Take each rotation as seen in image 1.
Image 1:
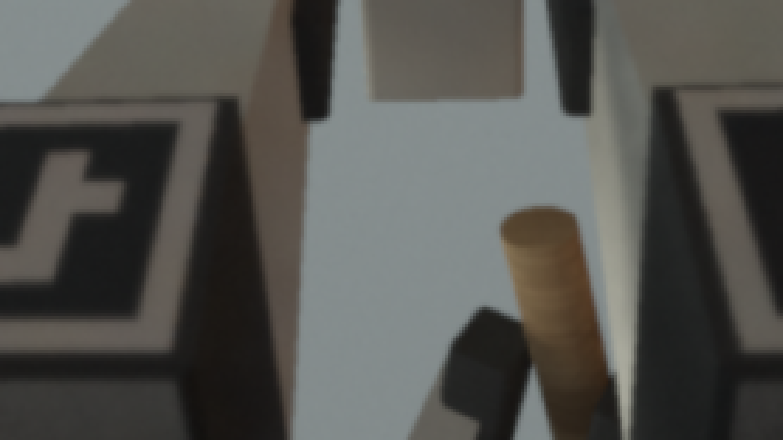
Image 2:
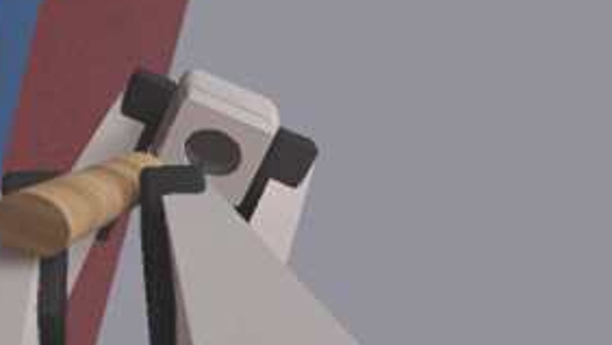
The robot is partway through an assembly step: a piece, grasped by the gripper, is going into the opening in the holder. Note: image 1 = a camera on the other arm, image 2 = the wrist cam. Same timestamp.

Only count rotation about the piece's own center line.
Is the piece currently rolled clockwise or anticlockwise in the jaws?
Anticlockwise

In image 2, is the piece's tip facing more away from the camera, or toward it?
Away
